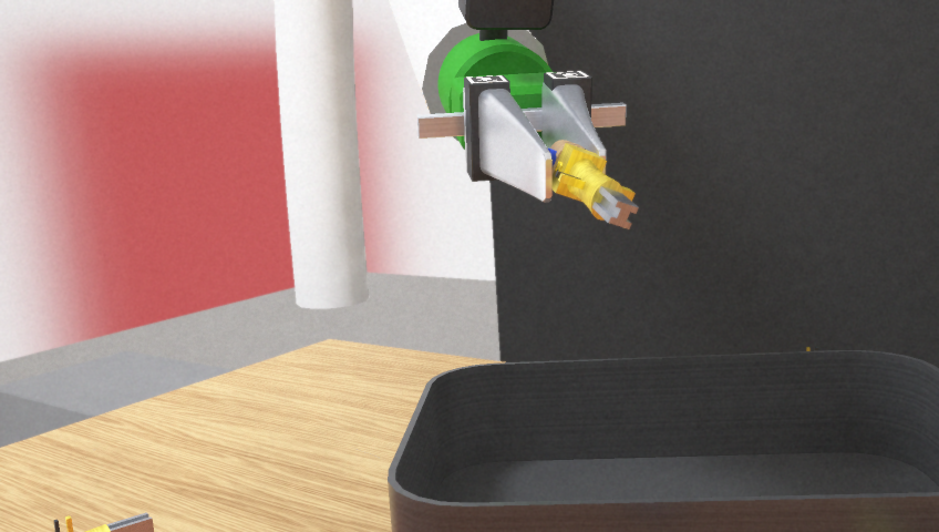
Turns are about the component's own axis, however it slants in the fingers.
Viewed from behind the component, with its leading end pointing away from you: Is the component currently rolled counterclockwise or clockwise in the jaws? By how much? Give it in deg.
22 degrees counterclockwise

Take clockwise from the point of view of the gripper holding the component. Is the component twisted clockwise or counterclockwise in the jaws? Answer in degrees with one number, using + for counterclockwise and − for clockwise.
22
